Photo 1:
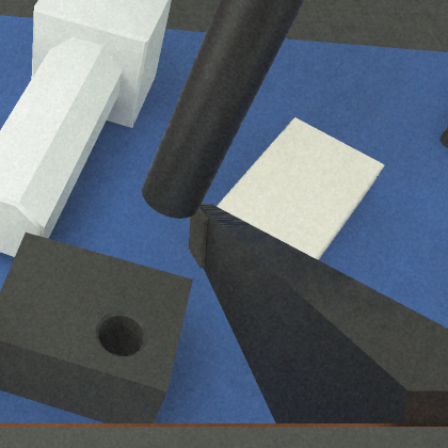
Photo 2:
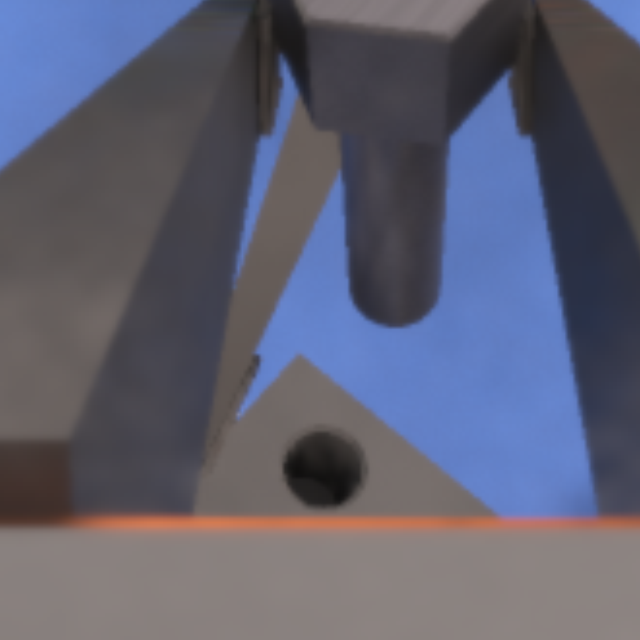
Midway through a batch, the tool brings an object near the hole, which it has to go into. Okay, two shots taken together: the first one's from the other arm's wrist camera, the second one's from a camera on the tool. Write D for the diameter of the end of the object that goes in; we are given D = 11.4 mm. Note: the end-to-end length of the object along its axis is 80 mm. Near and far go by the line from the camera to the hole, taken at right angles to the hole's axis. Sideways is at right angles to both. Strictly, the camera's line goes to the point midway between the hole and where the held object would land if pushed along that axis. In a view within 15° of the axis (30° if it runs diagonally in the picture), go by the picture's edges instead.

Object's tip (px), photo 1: (170, 196)
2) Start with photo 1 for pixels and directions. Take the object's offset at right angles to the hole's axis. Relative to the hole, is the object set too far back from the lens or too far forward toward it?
Too far forward toward the lens, 2 mm.
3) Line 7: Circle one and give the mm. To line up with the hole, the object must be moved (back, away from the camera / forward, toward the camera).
Back, away from the camera, 2 mm
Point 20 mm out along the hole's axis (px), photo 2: (346, 420)
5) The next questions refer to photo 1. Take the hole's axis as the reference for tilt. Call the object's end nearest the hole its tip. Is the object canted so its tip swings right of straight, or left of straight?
Left
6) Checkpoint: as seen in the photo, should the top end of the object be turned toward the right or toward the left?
left
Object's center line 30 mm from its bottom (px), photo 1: (231, 63)
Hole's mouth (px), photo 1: (121, 334)
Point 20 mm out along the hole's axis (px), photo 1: (132, 293)
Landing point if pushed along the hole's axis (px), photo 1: (128, 343)
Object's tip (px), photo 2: (394, 284)
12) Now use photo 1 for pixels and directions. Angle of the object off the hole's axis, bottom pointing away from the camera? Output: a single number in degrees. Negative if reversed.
-9
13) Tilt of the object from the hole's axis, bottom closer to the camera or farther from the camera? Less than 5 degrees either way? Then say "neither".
Closer
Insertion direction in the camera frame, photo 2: [-0.19, 0.53, 0.83]
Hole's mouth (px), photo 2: (323, 467)
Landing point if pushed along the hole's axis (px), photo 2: (319, 447)
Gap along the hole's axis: 59 mm
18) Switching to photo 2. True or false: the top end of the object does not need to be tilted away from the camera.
False
